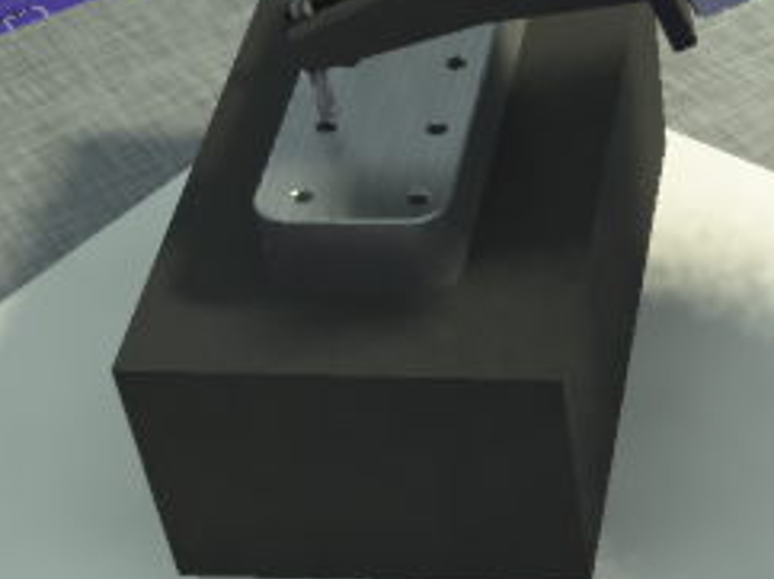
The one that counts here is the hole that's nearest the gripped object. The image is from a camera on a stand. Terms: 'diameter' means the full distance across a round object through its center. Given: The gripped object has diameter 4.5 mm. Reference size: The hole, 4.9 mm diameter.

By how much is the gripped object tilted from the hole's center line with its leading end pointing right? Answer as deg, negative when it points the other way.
1.8

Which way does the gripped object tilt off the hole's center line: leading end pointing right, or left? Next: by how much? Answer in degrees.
right, 1.8°

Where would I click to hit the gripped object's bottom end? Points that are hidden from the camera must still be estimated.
(328, 115)

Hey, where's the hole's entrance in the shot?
(326, 126)

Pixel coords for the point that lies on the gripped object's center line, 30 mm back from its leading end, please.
(301, 8)

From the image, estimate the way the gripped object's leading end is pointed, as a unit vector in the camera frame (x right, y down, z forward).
[0.06, 0.70, 0.71]

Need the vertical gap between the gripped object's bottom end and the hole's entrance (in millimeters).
4.2 mm

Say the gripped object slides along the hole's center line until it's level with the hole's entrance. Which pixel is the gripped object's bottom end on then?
(331, 128)
